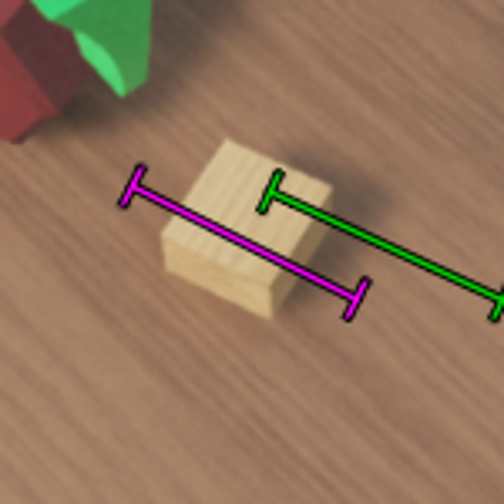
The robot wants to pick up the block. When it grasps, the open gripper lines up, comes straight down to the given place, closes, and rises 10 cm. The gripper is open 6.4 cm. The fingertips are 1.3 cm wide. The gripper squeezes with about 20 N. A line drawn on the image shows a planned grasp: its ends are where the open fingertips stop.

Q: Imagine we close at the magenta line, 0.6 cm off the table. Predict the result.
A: It's held firmly, and lifts cleanly.
